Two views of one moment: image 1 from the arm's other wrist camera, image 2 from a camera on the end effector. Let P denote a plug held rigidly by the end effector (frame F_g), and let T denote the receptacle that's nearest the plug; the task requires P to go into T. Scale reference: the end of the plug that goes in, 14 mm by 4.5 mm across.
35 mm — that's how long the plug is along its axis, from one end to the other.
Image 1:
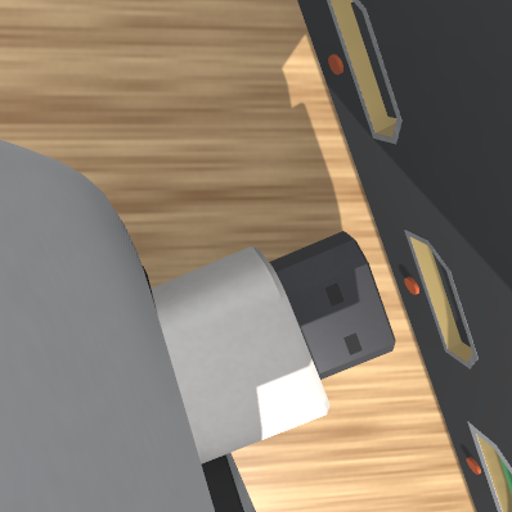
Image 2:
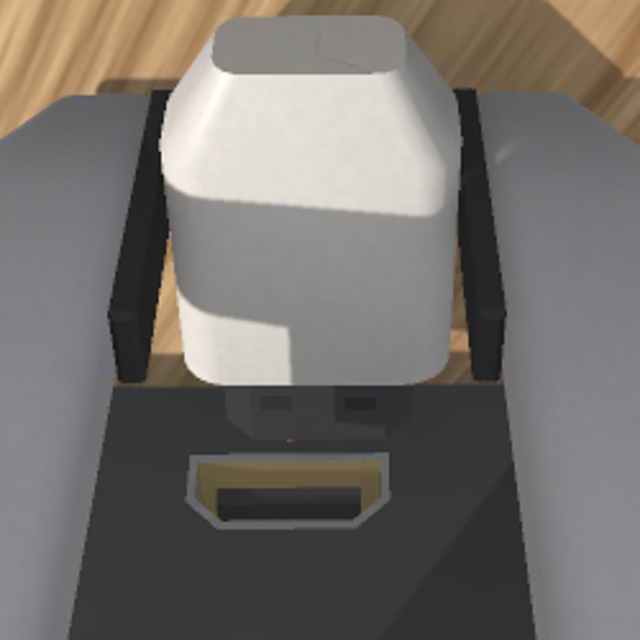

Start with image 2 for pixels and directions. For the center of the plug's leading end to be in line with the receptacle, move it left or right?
Left

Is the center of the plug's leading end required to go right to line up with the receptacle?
No

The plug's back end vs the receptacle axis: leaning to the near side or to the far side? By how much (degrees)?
Far side, 7°

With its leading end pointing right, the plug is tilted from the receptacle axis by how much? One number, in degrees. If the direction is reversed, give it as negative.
-1

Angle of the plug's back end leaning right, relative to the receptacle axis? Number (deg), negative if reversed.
1

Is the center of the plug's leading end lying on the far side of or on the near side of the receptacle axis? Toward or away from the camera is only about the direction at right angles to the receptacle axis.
Far side

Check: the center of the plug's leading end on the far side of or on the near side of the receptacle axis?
Far side
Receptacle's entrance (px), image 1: (444, 303)
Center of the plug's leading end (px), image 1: (374, 294)
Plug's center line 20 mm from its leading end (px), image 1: (197, 366)
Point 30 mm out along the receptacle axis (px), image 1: (179, 435)
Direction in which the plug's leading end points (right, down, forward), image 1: [0.91, -0.40, -0.08]
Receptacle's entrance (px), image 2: (288, 490)
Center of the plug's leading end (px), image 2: (319, 416)
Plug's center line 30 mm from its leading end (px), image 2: (311, 106)
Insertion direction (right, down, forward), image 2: [0.02, 0.75, 0.66]
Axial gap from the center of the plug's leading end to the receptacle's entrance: 5 mm
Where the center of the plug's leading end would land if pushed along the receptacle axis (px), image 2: (321, 453)
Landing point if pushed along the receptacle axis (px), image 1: (418, 272)

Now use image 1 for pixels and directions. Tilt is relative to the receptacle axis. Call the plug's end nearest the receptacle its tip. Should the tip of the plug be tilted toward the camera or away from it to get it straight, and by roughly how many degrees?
Away from the camera, 5°

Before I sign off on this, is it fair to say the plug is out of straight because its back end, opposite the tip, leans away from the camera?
Yes
